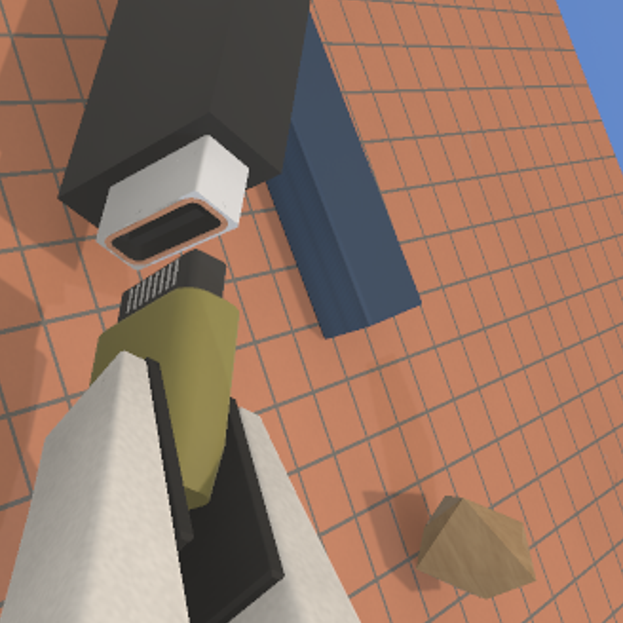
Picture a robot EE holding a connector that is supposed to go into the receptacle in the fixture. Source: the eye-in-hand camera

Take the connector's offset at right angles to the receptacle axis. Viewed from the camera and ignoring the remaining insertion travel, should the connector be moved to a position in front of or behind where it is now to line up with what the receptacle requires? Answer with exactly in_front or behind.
behind
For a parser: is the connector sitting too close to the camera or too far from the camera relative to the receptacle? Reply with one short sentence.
It is too close to the camera.
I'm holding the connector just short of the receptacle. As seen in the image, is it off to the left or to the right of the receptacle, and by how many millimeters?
To the right, 2 mm
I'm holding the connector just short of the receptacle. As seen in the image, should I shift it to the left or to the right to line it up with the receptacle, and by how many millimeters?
To the left, 2 mm
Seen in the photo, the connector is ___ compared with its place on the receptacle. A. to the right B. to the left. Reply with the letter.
A
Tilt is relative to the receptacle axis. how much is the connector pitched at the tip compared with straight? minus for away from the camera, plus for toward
+2°
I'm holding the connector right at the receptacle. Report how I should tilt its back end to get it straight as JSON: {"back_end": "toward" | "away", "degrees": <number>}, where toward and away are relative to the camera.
{"back_end": "toward", "degrees": 2}
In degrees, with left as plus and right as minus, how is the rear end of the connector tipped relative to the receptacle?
-3°
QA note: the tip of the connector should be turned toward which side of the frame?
Right
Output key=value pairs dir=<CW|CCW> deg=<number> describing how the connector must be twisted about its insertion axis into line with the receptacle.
dir=CW deg=9
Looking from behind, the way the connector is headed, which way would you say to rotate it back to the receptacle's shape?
Clockwise.
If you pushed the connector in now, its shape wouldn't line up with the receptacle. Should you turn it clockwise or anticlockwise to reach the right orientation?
Turn it clockwise.
